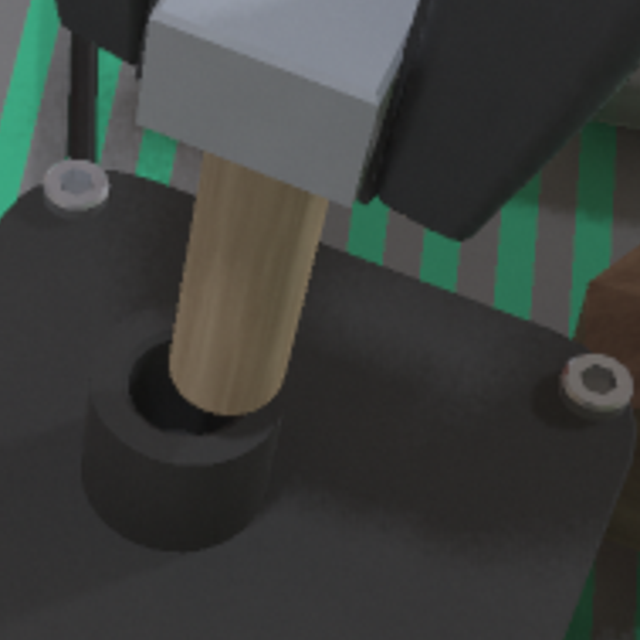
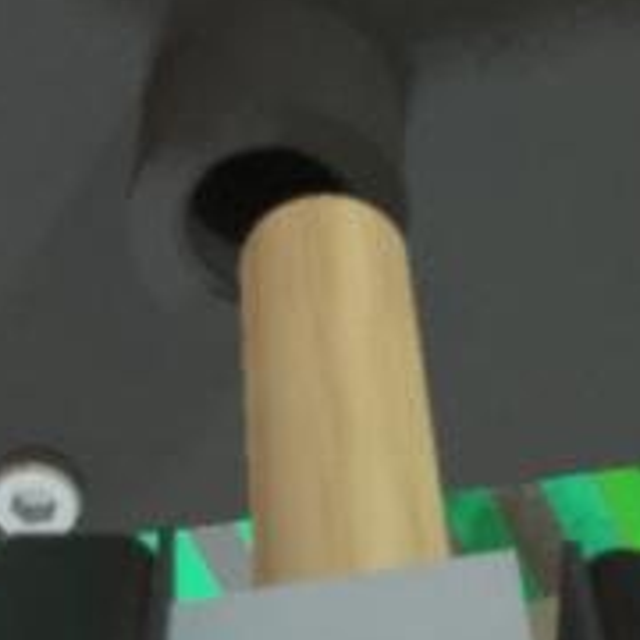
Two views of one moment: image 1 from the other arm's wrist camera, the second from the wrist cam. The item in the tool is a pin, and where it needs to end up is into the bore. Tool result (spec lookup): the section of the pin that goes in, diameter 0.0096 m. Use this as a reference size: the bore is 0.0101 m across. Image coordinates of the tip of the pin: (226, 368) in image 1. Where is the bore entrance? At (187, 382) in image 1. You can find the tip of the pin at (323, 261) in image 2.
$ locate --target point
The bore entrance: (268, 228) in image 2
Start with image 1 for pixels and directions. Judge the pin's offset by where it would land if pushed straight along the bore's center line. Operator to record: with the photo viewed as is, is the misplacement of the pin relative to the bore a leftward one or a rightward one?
Rightward

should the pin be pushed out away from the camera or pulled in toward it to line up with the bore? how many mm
pushed out away from the camera, 1.1 mm

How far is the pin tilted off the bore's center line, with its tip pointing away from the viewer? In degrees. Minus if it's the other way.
+4

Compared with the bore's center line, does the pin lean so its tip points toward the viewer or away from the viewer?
Away

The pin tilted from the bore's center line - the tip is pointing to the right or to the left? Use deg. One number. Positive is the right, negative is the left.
-1

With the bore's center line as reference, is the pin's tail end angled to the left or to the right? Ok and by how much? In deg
1° right
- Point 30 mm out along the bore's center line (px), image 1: (223, 148)
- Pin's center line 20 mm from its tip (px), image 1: (255, 228)
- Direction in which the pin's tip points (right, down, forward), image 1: [-0.01, 0.50, 0.87]
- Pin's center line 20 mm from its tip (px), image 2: (342, 474)
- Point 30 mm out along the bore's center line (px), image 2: (261, 527)
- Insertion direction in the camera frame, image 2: [0.04, -0.50, 0.86]
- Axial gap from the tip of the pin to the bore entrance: 4.4 mm
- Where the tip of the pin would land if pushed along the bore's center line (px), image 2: (322, 224)
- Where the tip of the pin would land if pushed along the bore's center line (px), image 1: (220, 398)

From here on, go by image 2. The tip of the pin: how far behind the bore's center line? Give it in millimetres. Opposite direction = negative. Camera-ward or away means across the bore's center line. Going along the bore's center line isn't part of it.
-0.3

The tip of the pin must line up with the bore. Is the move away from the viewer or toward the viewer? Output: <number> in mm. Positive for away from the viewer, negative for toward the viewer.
+0.3
